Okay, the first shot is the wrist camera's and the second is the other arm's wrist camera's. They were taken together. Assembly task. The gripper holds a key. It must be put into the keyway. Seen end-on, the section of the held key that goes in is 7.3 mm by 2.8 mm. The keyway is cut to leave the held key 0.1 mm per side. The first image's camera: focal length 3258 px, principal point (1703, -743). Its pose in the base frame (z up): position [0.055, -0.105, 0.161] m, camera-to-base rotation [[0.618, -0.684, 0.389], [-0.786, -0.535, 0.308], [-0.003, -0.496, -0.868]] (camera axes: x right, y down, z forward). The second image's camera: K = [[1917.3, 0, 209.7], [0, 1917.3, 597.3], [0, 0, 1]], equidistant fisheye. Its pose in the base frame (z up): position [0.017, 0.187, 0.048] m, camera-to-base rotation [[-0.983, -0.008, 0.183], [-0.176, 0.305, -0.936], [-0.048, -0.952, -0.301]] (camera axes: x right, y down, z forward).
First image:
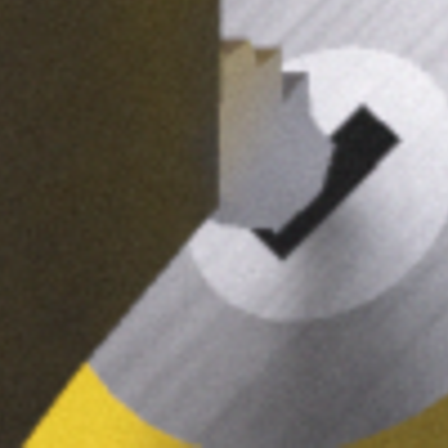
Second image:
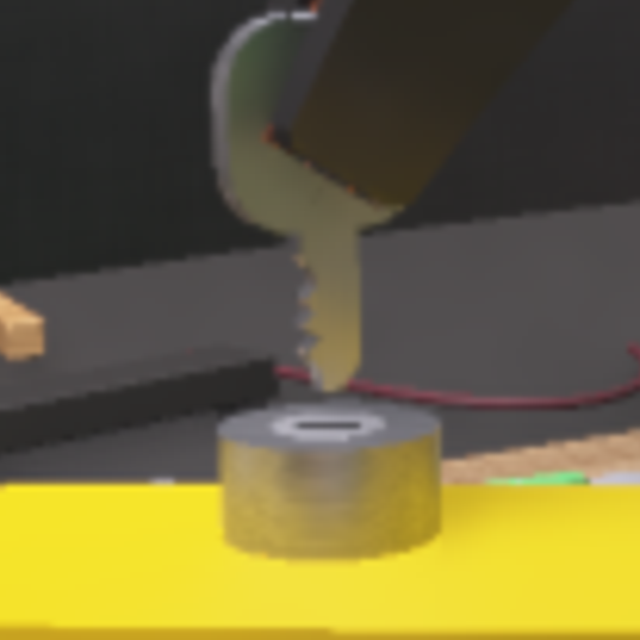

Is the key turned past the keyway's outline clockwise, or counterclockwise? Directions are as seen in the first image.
counterclockwise
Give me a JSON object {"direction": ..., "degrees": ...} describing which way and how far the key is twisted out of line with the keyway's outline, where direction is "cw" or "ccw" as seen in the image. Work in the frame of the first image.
{"direction": "ccw", "degrees": 34}
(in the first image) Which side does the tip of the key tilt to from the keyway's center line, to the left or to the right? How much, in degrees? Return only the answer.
2° right
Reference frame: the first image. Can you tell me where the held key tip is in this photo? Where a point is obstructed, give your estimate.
(299, 166)
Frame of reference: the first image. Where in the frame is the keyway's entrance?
(323, 181)
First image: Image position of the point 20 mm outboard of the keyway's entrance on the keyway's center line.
(154, 67)
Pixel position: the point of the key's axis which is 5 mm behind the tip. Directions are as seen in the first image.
(254, 138)
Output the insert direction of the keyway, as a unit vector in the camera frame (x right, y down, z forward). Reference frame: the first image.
[0.00, 0.50, 0.87]
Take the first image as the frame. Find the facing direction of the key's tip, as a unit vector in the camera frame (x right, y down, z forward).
[0.04, 0.51, 0.86]
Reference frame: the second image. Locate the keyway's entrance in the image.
(328, 425)
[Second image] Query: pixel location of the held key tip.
(327, 387)
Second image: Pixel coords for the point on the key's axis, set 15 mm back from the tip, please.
(324, 259)
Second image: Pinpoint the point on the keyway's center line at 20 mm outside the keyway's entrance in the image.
(322, 252)
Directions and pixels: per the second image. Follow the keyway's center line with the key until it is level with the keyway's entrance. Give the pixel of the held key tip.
(329, 423)
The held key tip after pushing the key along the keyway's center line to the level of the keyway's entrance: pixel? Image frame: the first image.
(331, 188)
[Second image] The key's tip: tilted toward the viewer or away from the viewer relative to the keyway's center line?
Away
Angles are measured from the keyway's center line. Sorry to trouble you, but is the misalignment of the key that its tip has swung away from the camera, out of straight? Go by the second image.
Yes
